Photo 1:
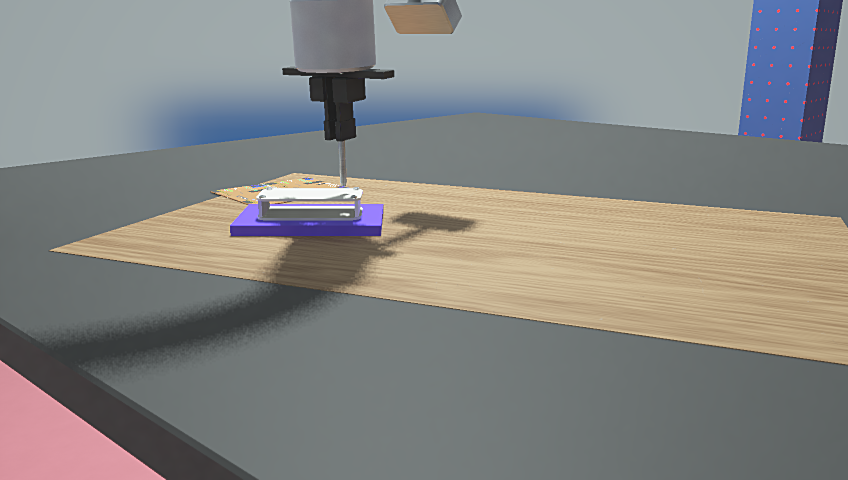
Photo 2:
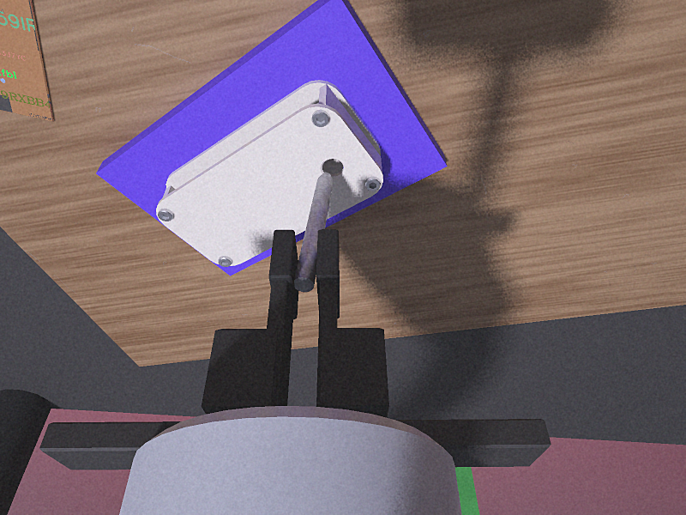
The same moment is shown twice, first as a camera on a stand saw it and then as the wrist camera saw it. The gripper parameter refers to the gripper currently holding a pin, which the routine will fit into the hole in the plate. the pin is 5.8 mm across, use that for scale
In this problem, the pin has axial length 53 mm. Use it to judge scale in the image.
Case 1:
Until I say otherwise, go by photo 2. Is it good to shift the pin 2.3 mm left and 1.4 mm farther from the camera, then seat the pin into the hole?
No. That move goes the wrong way. Tilt the pin's rear end 6° right and 4° farther from the camera, pivoting on its leading end. Shift the pin 2.3 mm right and 1.4 mm farther from the camera. Then guide it straight in.
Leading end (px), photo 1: (343, 186)
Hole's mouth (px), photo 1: (344, 194)
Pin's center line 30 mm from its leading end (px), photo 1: (342, 150)
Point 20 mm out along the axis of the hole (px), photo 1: (344, 171)
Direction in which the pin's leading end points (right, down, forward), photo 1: [0.03, 0.99, 0.14]
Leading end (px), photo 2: (326, 176)
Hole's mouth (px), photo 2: (332, 168)
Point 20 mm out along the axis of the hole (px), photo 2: (332, 205)
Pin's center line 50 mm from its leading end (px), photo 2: (305, 275)
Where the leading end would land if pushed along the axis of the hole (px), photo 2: (326, 165)
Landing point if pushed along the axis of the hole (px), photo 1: (343, 193)
